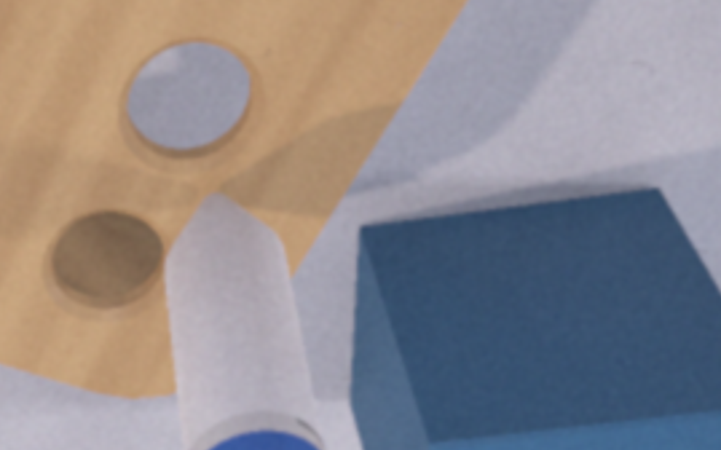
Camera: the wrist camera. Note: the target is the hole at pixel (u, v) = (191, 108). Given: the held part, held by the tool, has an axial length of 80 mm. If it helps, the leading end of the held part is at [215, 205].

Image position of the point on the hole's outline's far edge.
[202, 163]
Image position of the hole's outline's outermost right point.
[253, 91]
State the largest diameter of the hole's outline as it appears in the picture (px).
129 px
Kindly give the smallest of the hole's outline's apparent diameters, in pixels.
113 px
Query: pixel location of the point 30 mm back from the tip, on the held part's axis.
[244, 392]
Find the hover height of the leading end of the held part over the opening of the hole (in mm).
1.7 mm
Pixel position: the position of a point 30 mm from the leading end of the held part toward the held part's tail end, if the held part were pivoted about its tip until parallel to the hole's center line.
[252, 385]
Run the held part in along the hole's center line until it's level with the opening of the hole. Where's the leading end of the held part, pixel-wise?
[213, 196]
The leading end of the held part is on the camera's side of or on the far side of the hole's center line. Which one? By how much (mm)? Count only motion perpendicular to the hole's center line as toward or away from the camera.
Far side, 10.5 mm
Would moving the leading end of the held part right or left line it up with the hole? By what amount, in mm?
Left, 0.4 mm
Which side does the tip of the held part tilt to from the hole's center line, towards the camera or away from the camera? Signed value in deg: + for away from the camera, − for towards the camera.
-1
